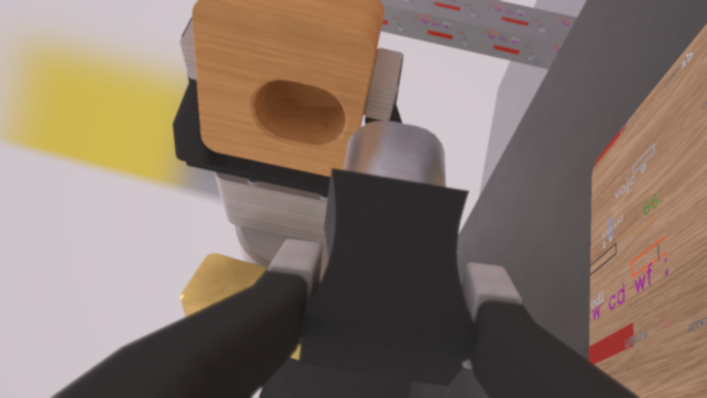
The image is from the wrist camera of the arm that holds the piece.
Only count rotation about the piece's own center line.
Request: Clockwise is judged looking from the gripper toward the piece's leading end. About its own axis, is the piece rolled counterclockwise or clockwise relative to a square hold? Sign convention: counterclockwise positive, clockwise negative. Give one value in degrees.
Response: -5
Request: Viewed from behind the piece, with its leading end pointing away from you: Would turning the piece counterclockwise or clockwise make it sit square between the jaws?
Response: counterclockwise
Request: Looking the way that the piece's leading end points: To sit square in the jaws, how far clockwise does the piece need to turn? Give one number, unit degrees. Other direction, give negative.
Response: -5
